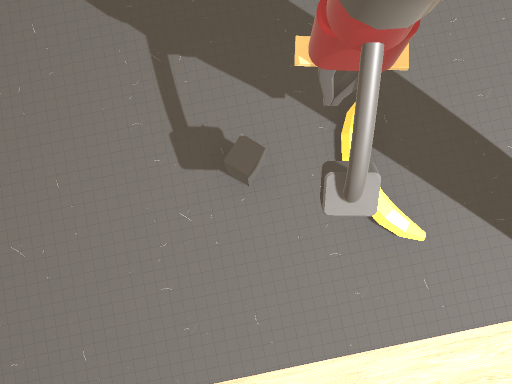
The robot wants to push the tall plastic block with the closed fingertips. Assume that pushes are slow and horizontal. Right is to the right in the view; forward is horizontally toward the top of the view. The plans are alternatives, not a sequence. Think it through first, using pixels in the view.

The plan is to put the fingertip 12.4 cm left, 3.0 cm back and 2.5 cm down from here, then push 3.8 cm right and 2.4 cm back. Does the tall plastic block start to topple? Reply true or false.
Center of mass: (245, 161)
Path: (210, 135) to (246, 157)
The push is 6.0 cm up, and the edge of the base is 1.5 cm past the center of mass.
Tipping takes table friction over about 0.2, and most tables have more.
Answer: true

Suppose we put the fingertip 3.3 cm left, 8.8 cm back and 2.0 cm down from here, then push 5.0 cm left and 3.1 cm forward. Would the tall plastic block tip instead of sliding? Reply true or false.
Center of mass: (245, 161)
Path: (297, 188) to (248, 158)
The push is 6.5 cm up, and the edge of the base is 1.5 cm past the center of mass.
Tipping takes table friction over about 0.2, and most tables have more.
Answer: true

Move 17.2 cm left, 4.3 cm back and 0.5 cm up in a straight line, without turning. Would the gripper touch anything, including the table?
Path of the gripper's tip: (330, 100) to (158, 140)
Height above the table: 8.5 cm to 9.0 cm
Nothing is in the way.
Answer: No
